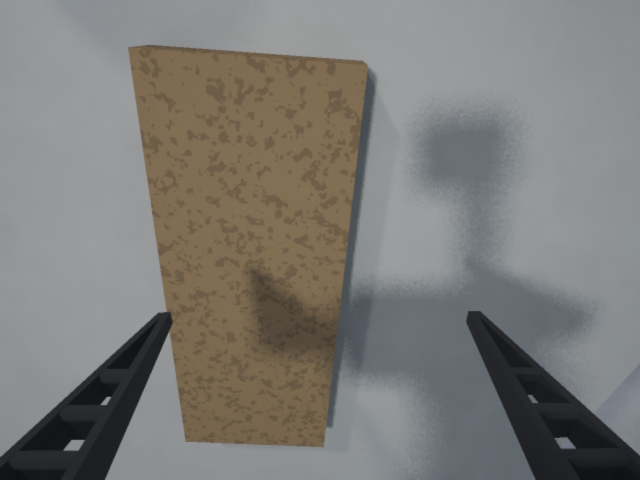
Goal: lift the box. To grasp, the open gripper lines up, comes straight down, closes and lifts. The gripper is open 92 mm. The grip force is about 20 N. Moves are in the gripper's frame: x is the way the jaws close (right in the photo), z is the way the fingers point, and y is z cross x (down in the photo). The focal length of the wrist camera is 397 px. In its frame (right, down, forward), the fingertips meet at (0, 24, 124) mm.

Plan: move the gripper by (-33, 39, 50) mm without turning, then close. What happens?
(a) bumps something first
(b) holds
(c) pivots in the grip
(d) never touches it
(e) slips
d

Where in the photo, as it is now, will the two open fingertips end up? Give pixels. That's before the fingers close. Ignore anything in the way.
(151, 314) and (347, 313)

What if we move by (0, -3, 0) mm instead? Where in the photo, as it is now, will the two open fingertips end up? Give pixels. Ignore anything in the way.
(169, 308) and (469, 307)

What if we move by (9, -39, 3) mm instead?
(180, 196) and (520, 195)
